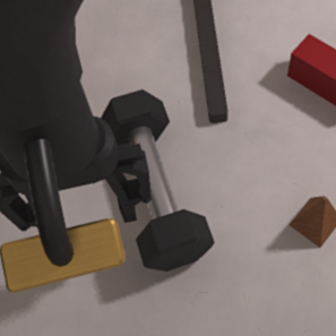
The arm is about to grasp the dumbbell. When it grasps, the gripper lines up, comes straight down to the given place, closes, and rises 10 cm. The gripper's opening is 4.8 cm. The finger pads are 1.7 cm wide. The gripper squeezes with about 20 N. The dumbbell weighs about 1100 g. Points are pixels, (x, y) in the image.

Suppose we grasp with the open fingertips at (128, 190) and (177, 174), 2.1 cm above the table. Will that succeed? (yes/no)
yes
